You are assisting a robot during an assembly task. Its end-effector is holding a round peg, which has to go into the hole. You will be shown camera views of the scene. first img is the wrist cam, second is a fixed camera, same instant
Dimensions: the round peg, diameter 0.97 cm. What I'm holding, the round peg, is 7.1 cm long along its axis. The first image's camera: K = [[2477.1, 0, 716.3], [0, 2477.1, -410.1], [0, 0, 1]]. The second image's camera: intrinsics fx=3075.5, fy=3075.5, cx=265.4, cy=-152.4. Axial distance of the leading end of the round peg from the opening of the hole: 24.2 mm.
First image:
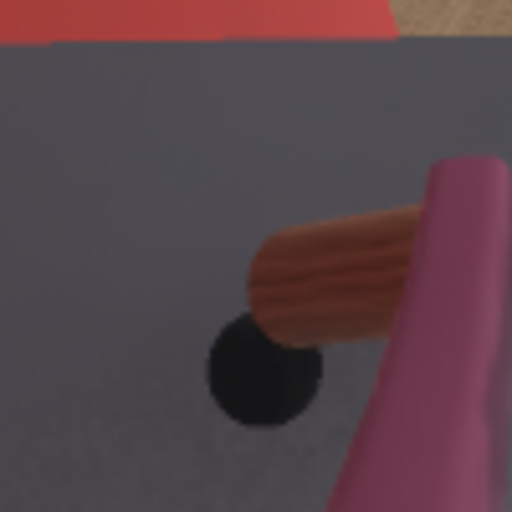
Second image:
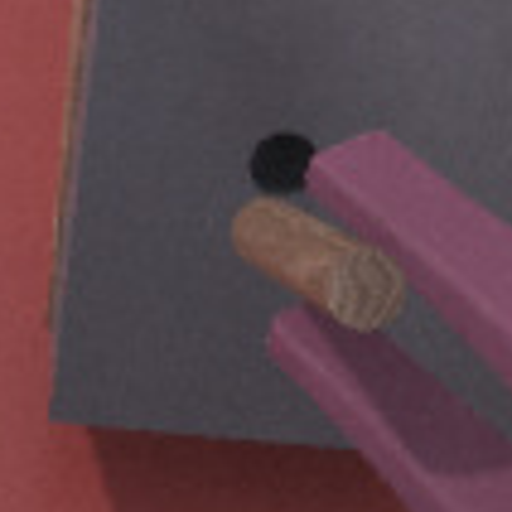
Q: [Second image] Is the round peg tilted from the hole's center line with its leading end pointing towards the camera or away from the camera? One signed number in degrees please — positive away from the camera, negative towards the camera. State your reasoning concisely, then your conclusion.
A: Leading end at (265,232)
50 mm back along its center line: (331,269)
If it were straight, that would be at (286,402)
The difference has a component of 113.6 px towards the camera
At about 7.26 px/mm, that's 113.6 / 7.26 = 15.6 mm
Its tail end leans asin(15.6 / 50) = 18° that way, so its leading end points away from the camera
Answer: +18
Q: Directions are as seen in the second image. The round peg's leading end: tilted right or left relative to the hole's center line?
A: Left
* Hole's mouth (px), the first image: (265,368)
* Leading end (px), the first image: (300,285)
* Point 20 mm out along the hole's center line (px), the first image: (295,343)
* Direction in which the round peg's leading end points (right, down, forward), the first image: [-0.60, 0.28, 0.75]
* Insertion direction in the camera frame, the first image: [-0.29, 0.38, 0.88]
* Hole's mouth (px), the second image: (284,165)
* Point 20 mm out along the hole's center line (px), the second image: (293,222)
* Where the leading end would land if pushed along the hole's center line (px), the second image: (256,163)
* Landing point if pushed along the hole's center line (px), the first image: (263,321)
